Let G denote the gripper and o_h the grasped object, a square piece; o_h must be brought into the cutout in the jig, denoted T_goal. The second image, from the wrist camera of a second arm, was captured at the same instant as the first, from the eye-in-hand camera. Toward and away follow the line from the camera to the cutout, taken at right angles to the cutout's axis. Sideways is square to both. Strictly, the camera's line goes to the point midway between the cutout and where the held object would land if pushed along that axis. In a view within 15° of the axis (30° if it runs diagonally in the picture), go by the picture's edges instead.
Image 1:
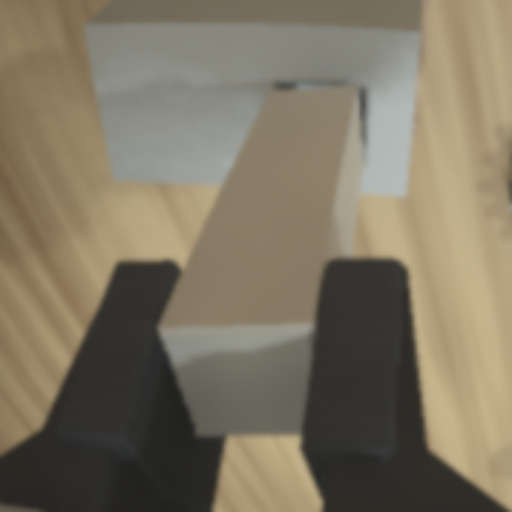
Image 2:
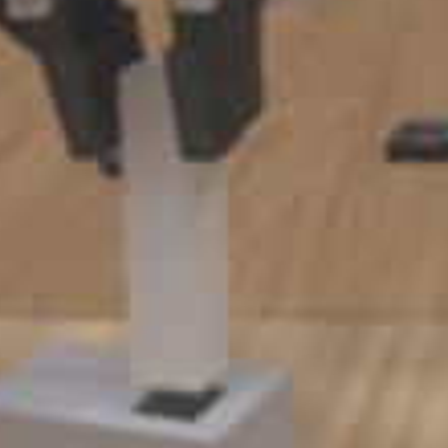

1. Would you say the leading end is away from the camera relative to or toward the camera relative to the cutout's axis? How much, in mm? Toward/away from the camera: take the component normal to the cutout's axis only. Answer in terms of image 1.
toward, 2 mm

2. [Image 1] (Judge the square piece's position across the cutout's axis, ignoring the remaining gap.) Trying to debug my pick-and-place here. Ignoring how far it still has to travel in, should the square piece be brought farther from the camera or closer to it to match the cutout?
Farther

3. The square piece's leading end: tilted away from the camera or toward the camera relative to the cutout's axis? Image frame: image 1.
away

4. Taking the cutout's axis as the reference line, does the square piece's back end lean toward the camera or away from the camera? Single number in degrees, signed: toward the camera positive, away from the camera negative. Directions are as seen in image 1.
7

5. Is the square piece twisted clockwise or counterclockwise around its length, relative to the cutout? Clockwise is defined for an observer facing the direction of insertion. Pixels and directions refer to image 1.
counterclockwise

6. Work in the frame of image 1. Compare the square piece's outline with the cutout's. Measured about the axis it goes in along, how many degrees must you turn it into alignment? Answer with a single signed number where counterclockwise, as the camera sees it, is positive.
-6 degrees
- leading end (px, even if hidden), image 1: (317, 127)
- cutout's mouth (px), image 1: (321, 125)
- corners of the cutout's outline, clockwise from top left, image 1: (278, 85), (365, 90), (362, 163), (281, 158)
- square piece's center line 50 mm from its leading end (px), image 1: (253, 364)
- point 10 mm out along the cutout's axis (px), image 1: (311, 161)
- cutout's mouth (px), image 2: (178, 400)
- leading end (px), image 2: (180, 378)
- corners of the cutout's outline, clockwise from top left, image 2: (127, 411), (165, 380), (228, 389), (192, 421)
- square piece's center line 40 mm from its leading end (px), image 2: (174, 145)
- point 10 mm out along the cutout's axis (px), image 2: (171, 346)
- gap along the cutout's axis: 3 mm
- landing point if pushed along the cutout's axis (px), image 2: (182, 396)
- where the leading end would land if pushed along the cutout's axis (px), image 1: (321, 116)
